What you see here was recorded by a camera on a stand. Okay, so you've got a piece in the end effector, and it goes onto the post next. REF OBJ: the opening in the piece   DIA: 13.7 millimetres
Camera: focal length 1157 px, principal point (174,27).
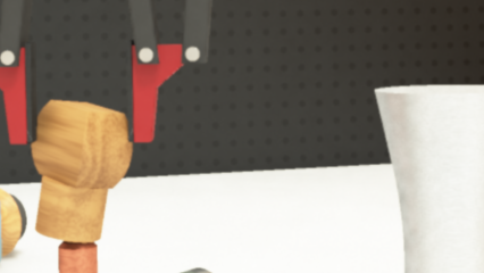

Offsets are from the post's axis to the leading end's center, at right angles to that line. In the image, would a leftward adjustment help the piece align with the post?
No
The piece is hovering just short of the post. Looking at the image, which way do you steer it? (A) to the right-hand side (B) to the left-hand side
A
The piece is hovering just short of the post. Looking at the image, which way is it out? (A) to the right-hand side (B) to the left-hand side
B
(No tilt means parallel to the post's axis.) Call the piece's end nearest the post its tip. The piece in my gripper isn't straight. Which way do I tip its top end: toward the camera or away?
Away from the camera.
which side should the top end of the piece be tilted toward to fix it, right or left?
left
